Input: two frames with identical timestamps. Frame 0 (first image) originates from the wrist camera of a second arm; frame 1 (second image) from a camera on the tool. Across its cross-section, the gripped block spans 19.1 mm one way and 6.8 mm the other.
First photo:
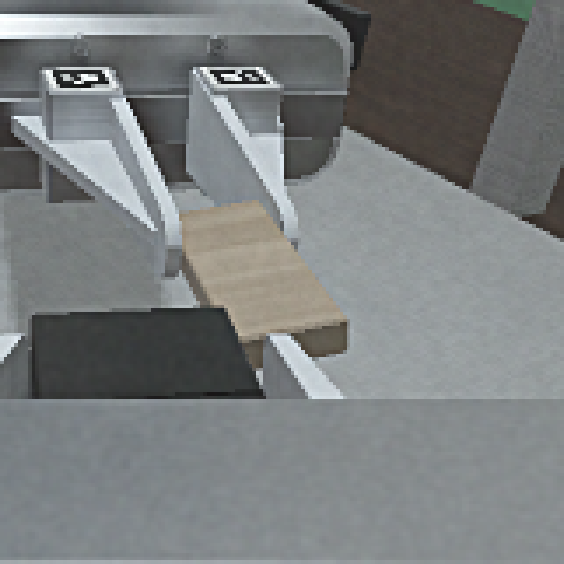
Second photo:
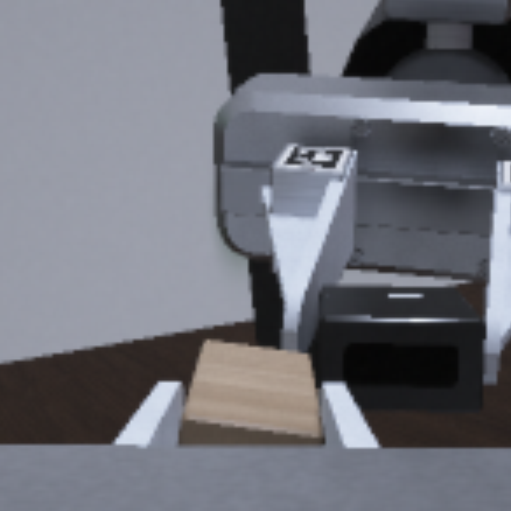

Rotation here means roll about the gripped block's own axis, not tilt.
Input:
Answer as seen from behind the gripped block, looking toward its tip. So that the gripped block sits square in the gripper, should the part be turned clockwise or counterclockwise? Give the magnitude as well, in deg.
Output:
counterclockwise, 7.5°
